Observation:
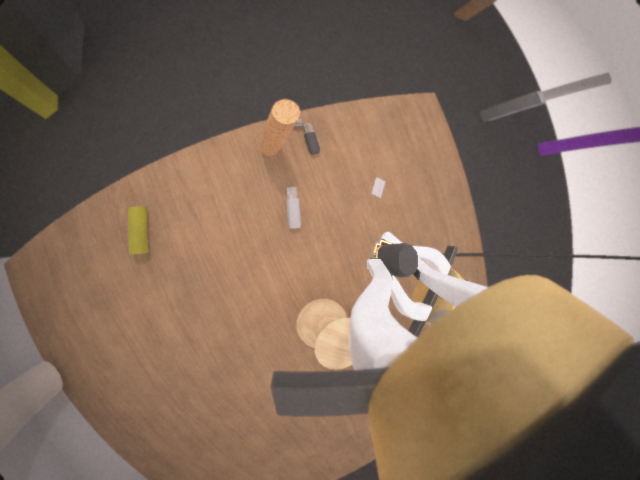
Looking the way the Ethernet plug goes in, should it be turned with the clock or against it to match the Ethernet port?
With it
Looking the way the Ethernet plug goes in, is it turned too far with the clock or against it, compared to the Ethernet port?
Against it
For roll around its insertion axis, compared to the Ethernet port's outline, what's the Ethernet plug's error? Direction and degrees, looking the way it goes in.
Counterclockwise 20°
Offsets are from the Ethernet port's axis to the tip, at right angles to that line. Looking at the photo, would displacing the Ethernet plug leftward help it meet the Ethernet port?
No
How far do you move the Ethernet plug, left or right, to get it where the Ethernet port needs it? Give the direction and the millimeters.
4.9 mm right
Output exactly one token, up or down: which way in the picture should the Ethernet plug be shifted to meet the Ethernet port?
up
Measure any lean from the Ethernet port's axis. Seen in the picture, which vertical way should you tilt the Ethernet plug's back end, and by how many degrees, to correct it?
Up, 6°
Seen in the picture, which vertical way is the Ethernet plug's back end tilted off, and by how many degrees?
Down, 6°
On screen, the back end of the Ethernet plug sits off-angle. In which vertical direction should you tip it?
Up
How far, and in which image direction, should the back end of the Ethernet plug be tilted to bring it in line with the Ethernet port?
10° to the left
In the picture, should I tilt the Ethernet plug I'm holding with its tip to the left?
No
